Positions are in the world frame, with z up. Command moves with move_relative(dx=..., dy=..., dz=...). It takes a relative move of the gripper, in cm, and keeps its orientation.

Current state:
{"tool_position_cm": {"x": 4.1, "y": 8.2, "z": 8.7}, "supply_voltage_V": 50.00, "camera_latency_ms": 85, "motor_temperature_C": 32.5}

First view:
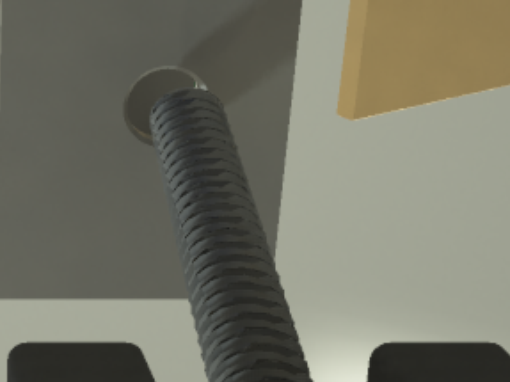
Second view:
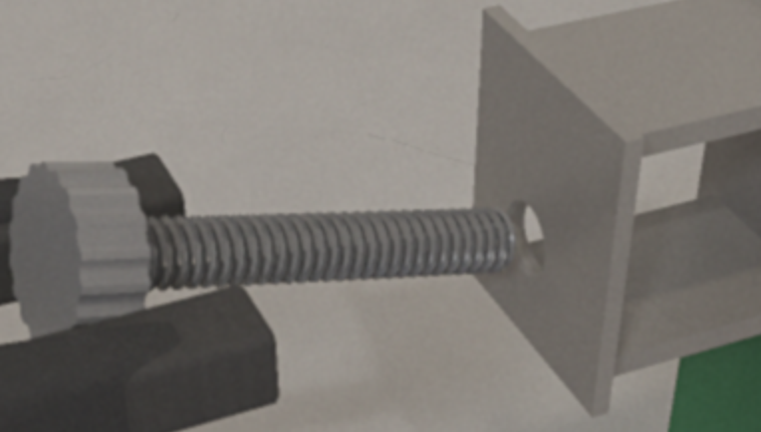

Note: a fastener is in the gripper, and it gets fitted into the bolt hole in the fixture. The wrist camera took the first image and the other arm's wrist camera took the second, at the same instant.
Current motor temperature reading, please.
32.5 C
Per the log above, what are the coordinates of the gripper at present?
{"x": 4.1, "y": 8.2, "z": 8.7}
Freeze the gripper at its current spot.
move_relative(dx=0.0, dy=0.0, dz=0.0)
